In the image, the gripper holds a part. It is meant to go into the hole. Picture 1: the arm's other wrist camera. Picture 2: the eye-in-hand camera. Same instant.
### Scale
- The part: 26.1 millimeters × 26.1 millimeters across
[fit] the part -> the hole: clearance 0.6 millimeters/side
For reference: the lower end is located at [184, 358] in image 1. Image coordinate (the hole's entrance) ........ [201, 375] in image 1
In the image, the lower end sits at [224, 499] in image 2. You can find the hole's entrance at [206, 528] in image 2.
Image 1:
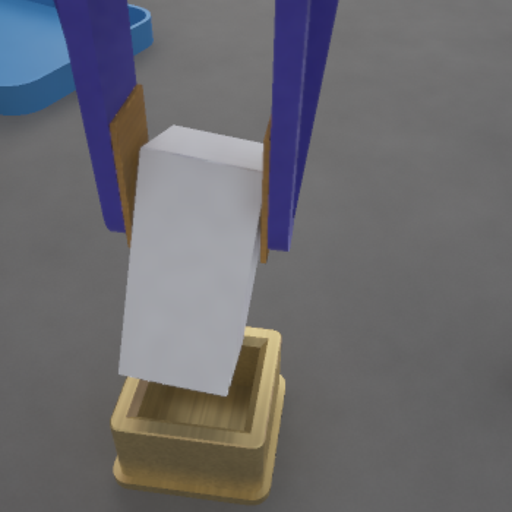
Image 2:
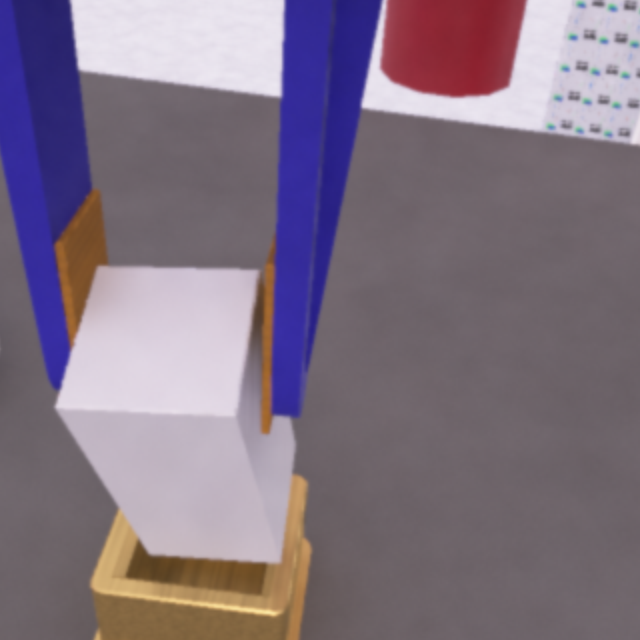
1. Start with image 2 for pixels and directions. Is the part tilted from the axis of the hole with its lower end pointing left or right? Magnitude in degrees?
Right, 10°
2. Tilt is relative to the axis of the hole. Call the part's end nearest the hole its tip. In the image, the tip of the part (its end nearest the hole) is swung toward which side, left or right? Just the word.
right
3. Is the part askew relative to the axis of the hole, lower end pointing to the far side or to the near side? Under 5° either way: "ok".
Far side
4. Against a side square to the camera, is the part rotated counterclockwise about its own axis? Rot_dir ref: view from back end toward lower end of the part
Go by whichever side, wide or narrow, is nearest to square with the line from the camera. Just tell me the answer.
No
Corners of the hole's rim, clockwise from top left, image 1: [164, 331], [260, 342], [244, 426], [135, 412]
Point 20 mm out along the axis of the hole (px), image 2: [204, 457]
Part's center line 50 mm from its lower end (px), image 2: [169, 355]
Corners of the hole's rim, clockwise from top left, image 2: [157, 475], [280, 490], [261, 587], [123, 570]
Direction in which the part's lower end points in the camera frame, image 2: [0.09, 0.49, 0.86]
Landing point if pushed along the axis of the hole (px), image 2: [224, 525]
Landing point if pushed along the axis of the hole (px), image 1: [186, 377]
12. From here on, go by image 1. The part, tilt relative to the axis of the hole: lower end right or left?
Left
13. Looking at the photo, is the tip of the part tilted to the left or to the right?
To the left.
